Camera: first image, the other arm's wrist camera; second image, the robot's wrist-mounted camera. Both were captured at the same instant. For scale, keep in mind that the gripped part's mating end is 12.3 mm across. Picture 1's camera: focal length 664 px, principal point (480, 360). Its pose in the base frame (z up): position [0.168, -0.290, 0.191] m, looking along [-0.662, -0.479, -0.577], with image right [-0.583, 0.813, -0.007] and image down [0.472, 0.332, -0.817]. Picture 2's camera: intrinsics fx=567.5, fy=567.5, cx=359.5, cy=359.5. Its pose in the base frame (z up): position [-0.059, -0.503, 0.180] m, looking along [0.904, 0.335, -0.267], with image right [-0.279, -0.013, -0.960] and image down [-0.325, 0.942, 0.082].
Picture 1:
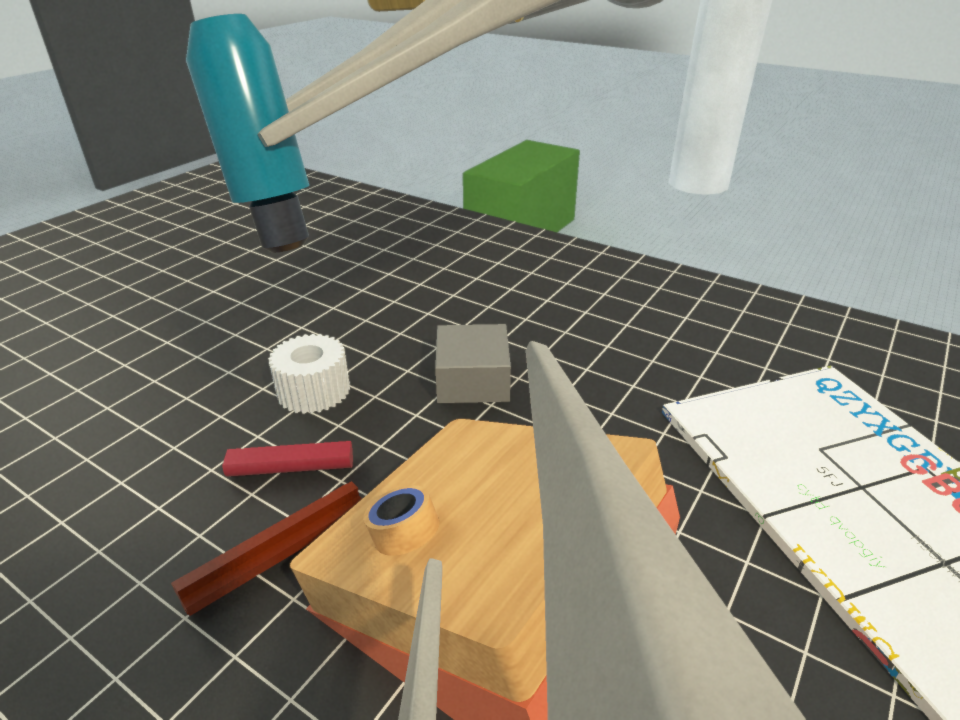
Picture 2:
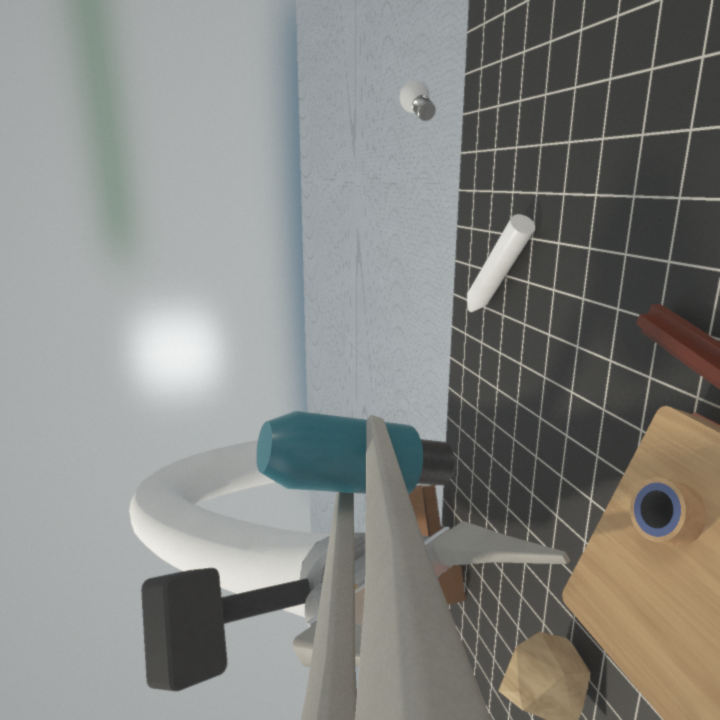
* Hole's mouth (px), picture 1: (396, 506)
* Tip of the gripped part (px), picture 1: (287, 247)
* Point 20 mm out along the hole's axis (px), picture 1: (373, 452)
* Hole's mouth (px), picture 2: (656, 509)
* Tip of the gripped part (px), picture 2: (447, 463)
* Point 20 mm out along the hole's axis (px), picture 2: (613, 499)
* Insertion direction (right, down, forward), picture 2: [0.89, 0.26, 0.37]
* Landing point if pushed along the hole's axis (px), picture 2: (655, 510)
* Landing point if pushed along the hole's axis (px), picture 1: (397, 507)

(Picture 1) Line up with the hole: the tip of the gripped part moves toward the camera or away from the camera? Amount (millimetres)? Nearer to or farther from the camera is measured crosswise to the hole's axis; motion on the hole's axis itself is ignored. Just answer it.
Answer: Away, 0.7 mm

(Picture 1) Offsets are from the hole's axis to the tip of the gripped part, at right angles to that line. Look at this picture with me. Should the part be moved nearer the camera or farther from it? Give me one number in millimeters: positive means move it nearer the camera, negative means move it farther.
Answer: -0.7 mm

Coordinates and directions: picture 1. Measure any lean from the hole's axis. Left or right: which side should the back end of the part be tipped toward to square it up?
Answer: Left

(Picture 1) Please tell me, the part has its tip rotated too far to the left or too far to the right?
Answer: Too far to the left.

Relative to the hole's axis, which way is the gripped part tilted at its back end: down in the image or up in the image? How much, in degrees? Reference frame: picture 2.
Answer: Down, 6.1 deg

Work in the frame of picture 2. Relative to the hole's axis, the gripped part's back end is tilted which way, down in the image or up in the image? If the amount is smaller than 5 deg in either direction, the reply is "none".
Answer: Down
